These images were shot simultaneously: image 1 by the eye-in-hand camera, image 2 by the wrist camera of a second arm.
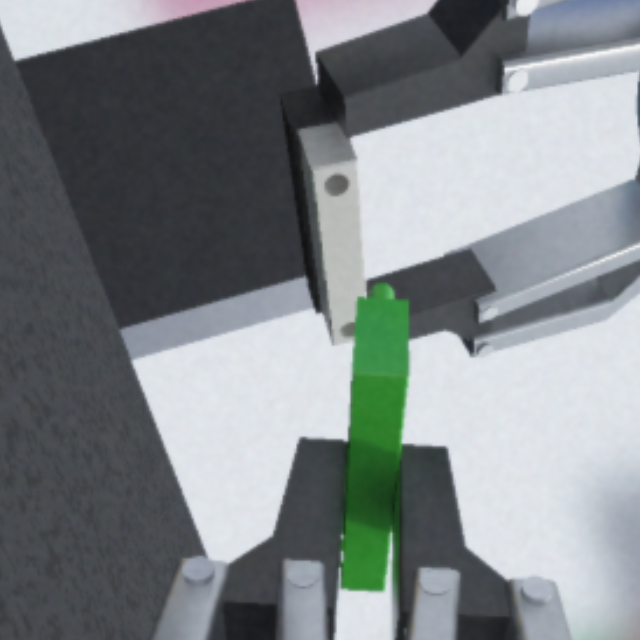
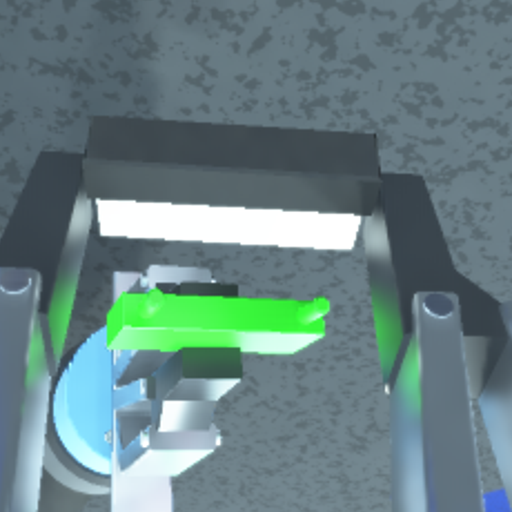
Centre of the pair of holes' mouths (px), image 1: (343, 265)
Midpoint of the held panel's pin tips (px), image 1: (375, 382)
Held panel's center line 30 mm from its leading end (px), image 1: (371, 478)
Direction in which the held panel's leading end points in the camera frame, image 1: [0.01, -0.70, 0.71]
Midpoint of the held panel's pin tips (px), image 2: (242, 301)
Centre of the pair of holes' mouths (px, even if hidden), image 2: (227, 225)
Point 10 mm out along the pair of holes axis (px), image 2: (225, 253)
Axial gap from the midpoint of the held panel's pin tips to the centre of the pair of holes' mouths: 30 mm
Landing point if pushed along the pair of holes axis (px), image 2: (251, 224)
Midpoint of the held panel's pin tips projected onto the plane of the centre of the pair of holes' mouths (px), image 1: (341, 282)
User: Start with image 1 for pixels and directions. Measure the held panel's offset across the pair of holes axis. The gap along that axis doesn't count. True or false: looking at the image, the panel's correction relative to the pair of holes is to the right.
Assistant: True
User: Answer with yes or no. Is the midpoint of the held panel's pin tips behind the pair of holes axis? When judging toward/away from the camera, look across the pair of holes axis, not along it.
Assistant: Yes
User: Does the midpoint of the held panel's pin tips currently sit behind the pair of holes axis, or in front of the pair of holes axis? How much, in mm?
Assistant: Behind, 5 mm
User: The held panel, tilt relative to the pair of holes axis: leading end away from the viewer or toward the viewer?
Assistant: Away
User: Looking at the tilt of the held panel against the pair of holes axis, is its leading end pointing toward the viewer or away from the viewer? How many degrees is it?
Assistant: Away, 18°
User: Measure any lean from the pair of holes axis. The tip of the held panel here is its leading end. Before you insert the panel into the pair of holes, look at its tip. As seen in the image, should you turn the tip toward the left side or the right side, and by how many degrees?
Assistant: The left side, 12 degrees
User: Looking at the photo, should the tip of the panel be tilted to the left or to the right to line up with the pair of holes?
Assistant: To the left.
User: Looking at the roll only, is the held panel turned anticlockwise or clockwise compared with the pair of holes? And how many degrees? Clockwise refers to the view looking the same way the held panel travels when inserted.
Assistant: Clockwise, 8°
